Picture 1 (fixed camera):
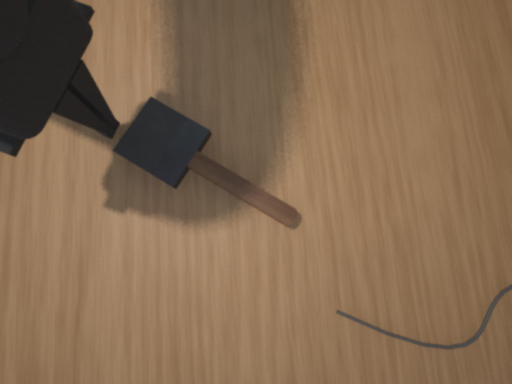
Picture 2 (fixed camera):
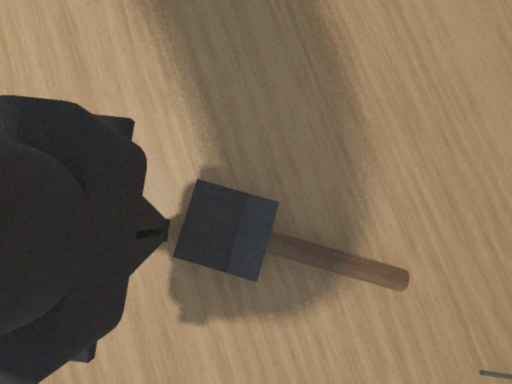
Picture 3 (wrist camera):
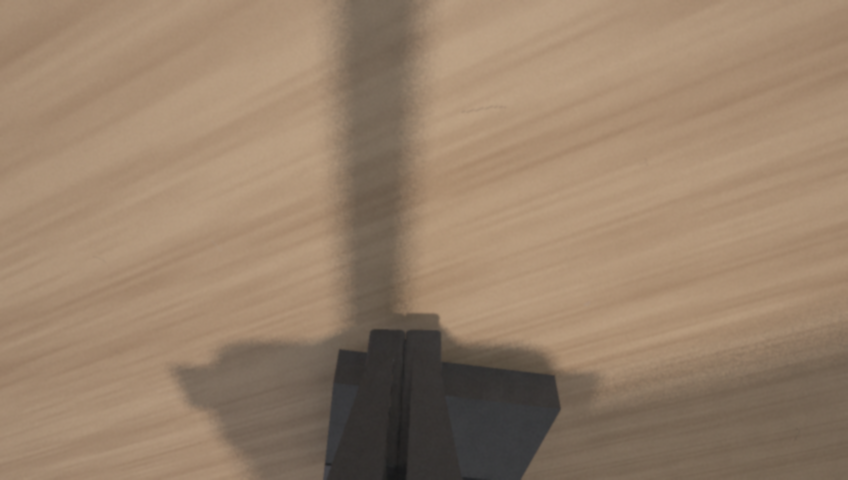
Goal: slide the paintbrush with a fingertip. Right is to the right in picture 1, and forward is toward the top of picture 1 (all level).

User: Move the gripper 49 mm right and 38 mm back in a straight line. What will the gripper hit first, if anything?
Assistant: The paintbrush
